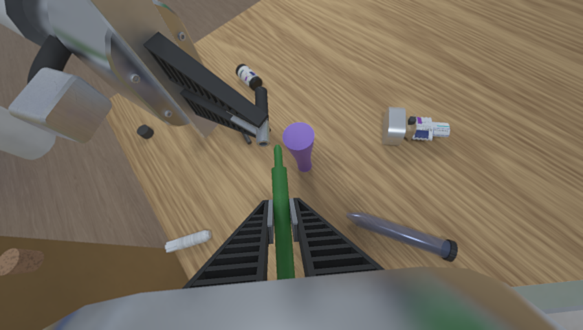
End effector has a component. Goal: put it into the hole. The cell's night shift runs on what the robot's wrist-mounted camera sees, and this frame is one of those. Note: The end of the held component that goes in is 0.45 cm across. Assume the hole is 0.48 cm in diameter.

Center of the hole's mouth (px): (263, 144)
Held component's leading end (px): (277, 145)
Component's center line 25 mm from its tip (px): (280, 190)
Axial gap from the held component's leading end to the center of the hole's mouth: 4.3 mm
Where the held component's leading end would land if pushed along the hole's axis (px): (277, 138)
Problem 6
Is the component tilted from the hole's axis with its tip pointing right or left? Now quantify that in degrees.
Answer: 0 deg
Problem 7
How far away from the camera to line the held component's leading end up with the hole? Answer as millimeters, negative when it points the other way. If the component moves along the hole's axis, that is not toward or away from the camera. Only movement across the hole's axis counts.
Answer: 6.3
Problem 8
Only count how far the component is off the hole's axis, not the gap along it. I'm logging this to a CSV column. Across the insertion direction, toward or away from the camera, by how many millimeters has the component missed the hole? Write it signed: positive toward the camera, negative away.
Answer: 6.3
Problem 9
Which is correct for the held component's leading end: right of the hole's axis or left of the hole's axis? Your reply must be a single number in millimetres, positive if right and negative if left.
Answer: 7.8
